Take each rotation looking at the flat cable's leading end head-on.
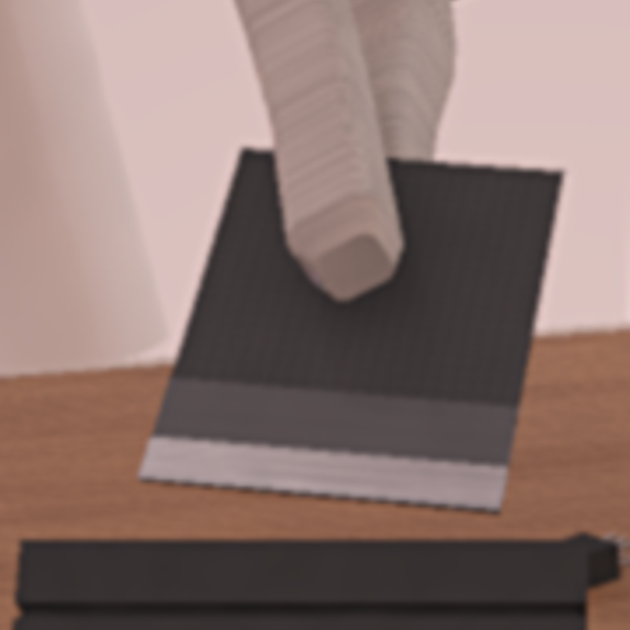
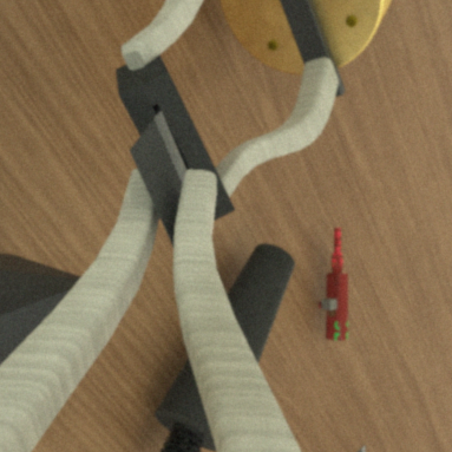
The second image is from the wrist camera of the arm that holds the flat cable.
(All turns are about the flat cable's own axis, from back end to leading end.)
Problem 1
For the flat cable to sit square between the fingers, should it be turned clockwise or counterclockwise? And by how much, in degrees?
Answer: 22.9° counterclockwise
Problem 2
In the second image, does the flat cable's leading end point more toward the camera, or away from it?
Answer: Away
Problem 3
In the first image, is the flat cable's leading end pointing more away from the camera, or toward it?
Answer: Toward
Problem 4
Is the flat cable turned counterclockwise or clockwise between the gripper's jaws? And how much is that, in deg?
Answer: 22.9° clockwise
